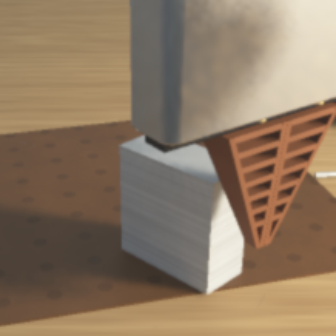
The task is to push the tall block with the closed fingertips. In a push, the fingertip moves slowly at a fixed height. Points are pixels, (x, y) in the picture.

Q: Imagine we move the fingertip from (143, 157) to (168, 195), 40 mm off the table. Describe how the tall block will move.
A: It slides, and turns counterclockwise by about 10° (seen from above).
